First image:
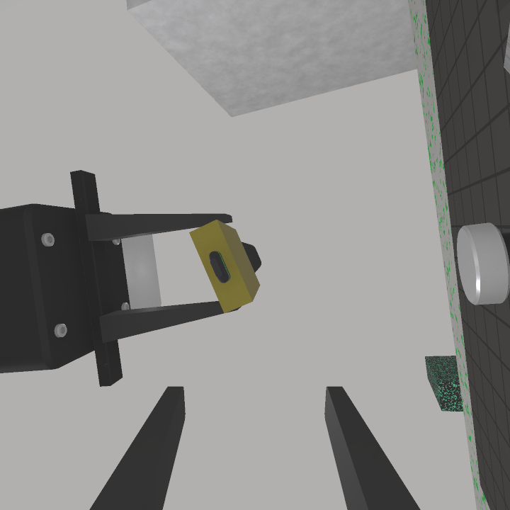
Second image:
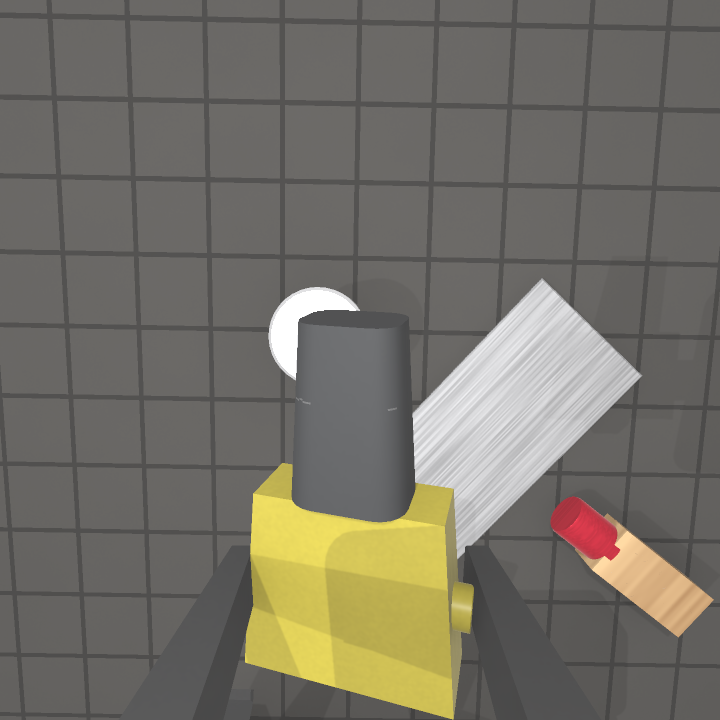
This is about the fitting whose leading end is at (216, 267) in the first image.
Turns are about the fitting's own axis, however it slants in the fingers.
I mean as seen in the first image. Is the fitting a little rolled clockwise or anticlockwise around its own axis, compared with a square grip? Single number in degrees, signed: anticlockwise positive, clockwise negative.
16.6
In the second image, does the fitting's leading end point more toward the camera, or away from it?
away
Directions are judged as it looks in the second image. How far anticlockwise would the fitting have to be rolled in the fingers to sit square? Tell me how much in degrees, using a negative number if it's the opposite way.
16.6
